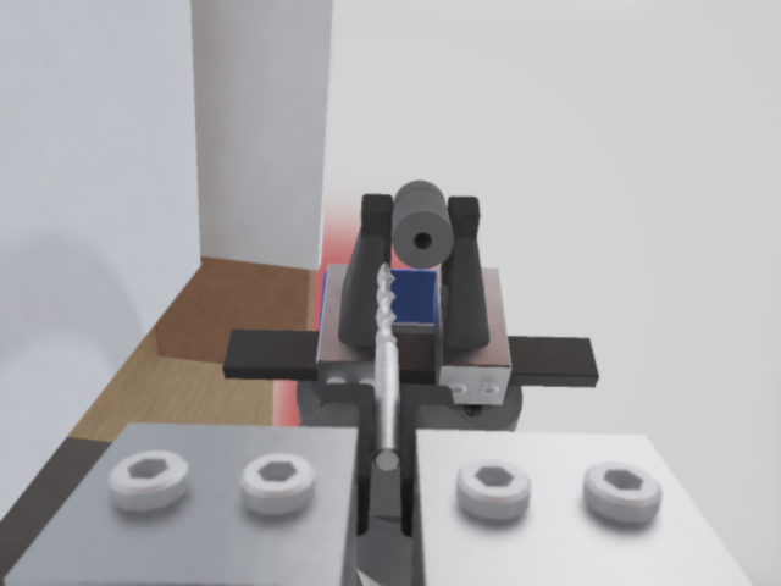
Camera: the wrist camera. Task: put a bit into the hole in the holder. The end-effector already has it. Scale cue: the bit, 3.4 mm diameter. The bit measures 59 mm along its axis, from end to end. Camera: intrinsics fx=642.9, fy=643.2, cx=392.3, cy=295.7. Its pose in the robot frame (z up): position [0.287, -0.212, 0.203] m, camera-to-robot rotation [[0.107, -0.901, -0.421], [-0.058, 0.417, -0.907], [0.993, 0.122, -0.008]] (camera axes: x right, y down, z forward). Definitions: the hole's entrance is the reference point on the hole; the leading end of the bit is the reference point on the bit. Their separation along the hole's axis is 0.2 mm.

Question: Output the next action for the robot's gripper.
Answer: Move the bit 7 mm right and 6 mm toward the camera. Then slide it straight in.

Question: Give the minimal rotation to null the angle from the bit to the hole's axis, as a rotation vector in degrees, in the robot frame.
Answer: [-1, 0, 1]

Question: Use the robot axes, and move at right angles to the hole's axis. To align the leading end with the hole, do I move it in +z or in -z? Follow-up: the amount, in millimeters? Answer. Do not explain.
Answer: +z, 7 mm

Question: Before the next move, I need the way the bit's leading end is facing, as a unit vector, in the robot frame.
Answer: [-0.01, -1.00, -0.07]

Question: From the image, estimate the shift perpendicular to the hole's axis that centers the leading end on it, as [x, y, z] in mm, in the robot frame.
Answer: [7.0, -0.3, 6.5]

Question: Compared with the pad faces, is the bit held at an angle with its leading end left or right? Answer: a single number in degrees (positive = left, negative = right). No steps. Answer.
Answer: 1

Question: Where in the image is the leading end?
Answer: [386, 270]

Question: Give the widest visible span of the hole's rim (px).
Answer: 18 px

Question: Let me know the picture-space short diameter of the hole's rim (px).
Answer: 17 px

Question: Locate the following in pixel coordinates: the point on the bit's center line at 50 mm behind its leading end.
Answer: [387, 416]

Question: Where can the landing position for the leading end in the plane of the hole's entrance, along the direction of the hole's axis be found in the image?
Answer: [386, 270]

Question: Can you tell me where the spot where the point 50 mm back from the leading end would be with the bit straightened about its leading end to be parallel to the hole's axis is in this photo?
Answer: [379, 419]

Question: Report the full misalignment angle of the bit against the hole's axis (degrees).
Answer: 1°

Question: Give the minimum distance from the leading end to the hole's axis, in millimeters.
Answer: 10 mm
